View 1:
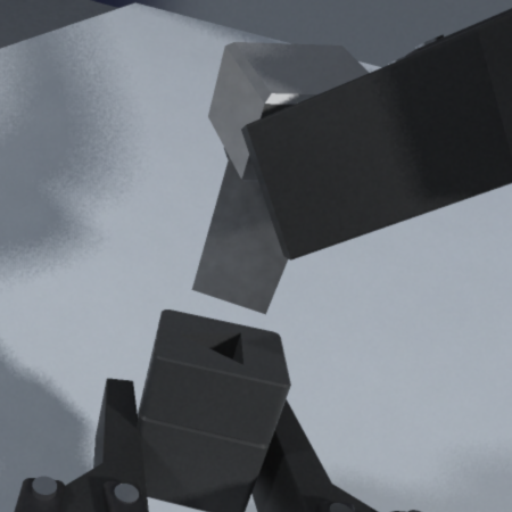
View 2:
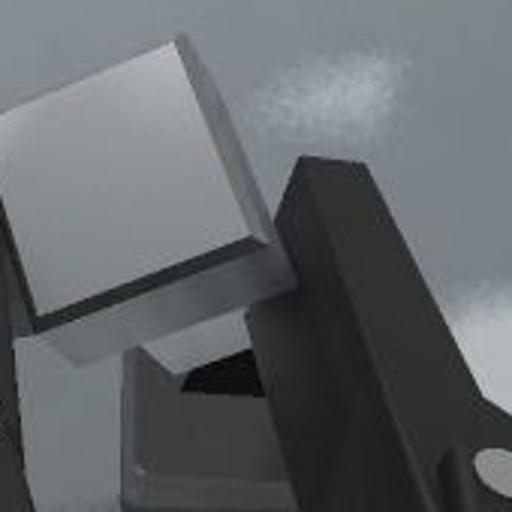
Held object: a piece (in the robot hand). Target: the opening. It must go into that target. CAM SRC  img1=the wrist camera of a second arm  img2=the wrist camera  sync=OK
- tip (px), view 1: (233, 289)
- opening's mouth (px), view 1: (221, 343)
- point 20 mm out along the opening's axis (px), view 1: (246, 256)
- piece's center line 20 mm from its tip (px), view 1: (262, 204)
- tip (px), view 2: (227, 311)
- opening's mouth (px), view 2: (249, 355)
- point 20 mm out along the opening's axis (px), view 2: (271, 310)
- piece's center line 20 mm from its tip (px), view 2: (179, 258)
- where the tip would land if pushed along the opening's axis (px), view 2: (215, 343)
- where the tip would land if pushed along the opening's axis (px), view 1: (215, 350)

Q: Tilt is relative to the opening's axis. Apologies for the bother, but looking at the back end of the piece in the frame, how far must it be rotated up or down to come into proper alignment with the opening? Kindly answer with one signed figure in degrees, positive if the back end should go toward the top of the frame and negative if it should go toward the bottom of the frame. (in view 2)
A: -2°

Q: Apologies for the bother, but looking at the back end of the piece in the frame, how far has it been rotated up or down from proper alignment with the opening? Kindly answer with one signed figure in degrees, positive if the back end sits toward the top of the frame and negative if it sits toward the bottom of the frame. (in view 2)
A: +2°

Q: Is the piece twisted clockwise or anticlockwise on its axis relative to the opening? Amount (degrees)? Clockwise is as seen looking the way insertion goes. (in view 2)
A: 20° anticlockwise

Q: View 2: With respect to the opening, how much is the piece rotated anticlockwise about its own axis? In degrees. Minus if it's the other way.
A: 20

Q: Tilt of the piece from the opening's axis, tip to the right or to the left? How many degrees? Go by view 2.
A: 18° right

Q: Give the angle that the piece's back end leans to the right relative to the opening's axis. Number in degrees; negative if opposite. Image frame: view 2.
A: -18

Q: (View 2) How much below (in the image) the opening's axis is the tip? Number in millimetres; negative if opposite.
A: -1.5

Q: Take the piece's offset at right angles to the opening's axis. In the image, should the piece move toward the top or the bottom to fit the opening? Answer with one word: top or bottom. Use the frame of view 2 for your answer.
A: bottom
